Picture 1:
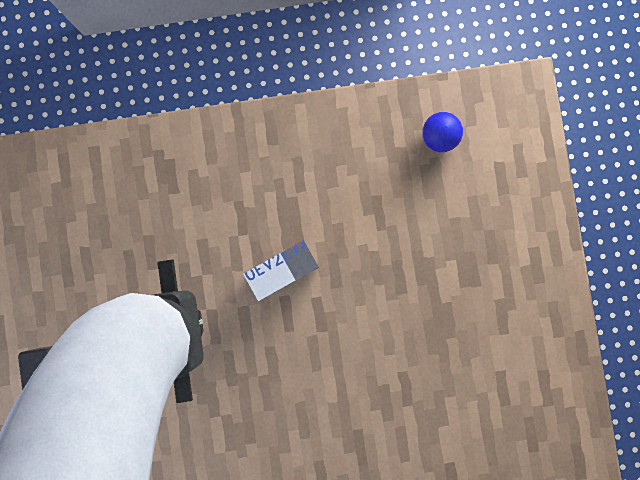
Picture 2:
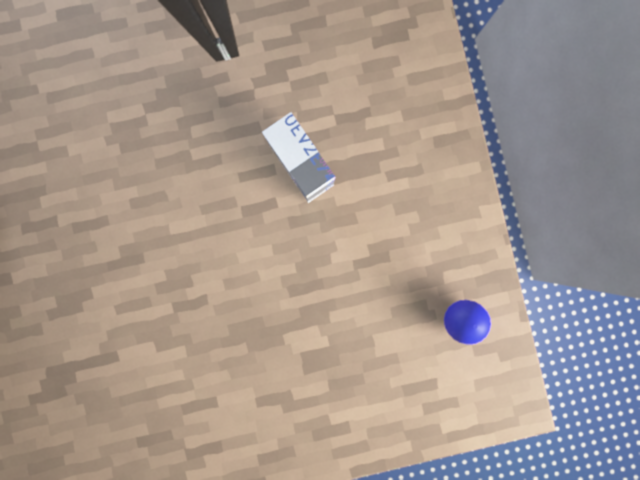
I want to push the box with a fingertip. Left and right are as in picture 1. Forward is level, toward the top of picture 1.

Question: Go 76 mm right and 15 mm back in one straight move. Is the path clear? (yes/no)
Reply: yes
